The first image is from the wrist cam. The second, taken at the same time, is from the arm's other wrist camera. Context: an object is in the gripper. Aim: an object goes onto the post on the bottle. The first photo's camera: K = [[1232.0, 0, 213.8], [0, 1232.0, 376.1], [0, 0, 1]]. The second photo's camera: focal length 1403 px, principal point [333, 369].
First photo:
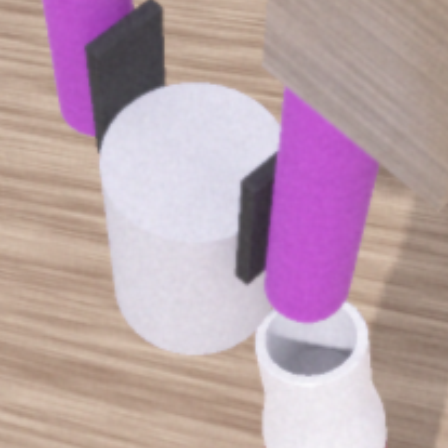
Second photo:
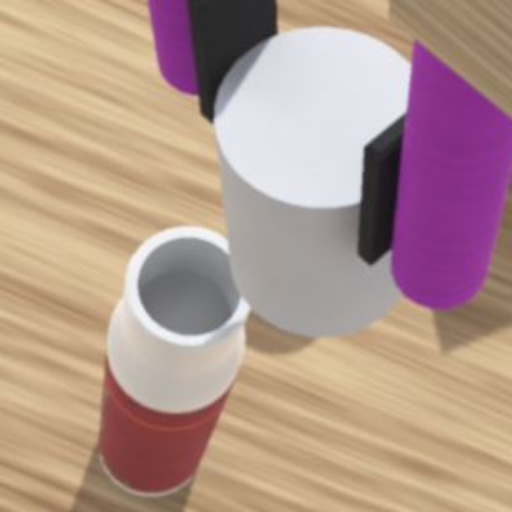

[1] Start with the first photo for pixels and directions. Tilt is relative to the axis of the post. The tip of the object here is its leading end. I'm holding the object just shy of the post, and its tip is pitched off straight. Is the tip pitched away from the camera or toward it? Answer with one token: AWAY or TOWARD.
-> AWAY

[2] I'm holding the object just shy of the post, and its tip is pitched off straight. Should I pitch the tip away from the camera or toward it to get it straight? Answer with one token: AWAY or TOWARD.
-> TOWARD

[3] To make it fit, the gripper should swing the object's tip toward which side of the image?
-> Right

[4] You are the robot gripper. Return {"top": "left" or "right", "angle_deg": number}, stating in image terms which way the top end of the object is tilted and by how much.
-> {"top": "right", "angle_deg": 8}

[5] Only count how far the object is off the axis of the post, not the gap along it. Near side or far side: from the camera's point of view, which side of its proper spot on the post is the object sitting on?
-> Far side

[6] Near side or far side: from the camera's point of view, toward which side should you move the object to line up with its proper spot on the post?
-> Near side

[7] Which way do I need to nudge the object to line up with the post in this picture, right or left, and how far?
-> Right, 14.0 mm

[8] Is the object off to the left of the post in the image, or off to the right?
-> It's off to the left.
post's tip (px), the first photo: [310, 337]
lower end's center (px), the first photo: [195, 283]
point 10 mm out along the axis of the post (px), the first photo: [304, 294]
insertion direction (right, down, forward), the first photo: [0.15, 0.55, 0.82]
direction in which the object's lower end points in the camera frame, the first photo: [-0.01, 0.42, 0.91]
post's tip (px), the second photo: [190, 286]
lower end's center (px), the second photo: [320, 256]
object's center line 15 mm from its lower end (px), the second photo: [321, 187]
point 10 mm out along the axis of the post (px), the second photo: [196, 258]
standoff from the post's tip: 14.3 mm
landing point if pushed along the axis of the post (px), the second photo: [302, 295]
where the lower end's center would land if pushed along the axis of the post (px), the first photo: [211, 344]
